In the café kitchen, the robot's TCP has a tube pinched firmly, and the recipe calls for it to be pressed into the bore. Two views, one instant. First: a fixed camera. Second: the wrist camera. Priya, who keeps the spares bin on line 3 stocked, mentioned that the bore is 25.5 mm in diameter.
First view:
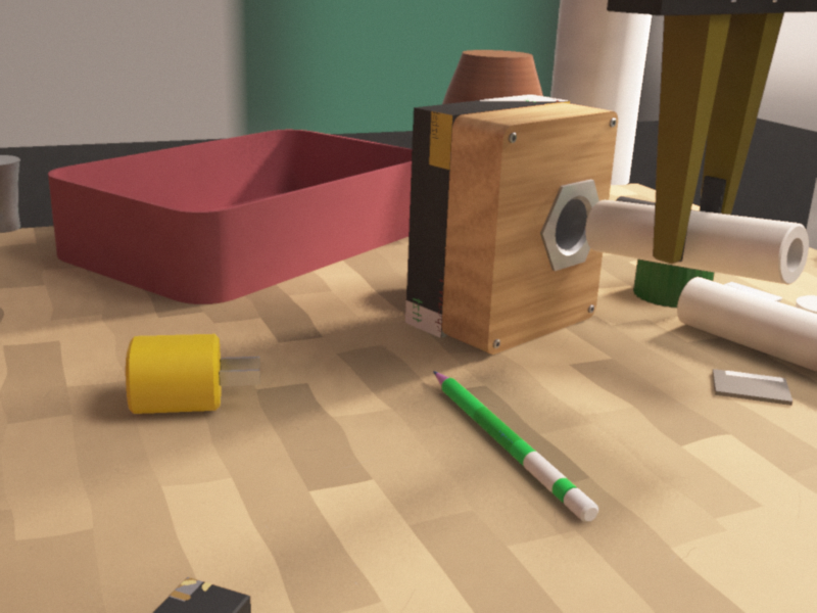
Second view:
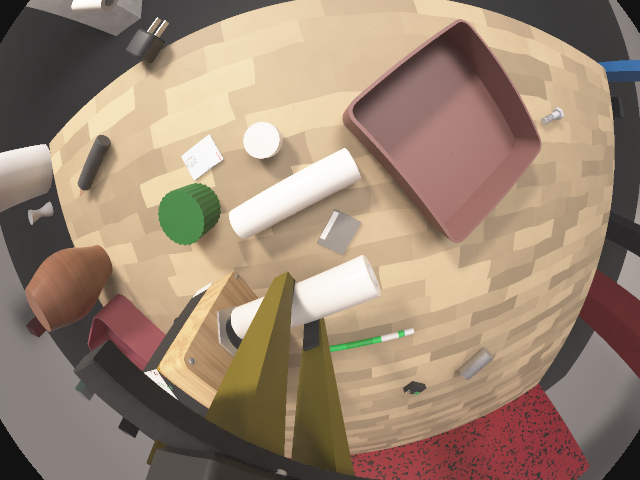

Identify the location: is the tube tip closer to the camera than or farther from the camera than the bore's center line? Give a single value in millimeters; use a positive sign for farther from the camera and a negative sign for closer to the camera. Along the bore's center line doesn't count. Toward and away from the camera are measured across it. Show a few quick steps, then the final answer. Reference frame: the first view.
The first view: tip at [601, 226], bore at [574, 225]
The second view: tip at [243, 323], bore at [240, 333]
Let g be the gap along the axis, d the offset away from the first view's camera, and s the offset downward in the first view
s ≈ -3.3 mm
In the first view it looks 12.7 mm out along the axis: 0.83 g + 0.56 d = 12.7
In the second view it looks -5.6 mm across the axis (down is positive): -0.97 d - 0.25 s = -5.6
Solving: g = 10.8 mm, d = 6.6 mm
Final answer: 6.6
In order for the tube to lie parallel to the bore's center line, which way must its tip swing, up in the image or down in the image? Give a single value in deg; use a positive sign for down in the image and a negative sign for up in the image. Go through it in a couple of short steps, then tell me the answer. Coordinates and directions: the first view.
Tip at [601, 226]
50 mm back along its center line: [693, 239]
If it were straight, that would be at [694, 251]
The difference has a component of 11.0 px up in the image
At about 2.27 px/mm, that's 11.0 / 2.27 = 4.8 mm
Its tail end leans asin(4.8 / 50) = 6° that way, so its tip points down in the image
Final answer: -6
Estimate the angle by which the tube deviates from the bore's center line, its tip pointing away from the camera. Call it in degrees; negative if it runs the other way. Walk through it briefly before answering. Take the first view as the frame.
If it were straight, the tube would be seen about 57° from end-on
It's seen about 54° from end-on
Its tail end leans 57 - 54 = 3° closer to the camera, so its tip points farther from the camera
Final answer: 3
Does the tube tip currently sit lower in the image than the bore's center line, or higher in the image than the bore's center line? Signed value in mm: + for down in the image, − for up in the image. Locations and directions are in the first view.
-3.3
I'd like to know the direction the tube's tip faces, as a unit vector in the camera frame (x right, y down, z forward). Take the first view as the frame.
[-0.67, -0.19, 0.72]
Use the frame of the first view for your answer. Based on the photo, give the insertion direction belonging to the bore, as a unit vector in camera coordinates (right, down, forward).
[-0.68, -0.28, 0.67]
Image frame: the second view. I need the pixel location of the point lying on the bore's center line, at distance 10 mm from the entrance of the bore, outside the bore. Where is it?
[249, 329]
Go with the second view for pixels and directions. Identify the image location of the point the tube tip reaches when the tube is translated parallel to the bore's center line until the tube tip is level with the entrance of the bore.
[233, 327]
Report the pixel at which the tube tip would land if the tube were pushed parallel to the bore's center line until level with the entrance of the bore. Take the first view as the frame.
[583, 221]
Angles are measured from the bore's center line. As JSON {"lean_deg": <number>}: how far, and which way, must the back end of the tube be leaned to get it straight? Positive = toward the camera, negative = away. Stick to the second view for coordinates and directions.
{"lean_deg": -5}
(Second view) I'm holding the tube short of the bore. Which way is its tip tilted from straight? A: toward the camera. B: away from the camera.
B
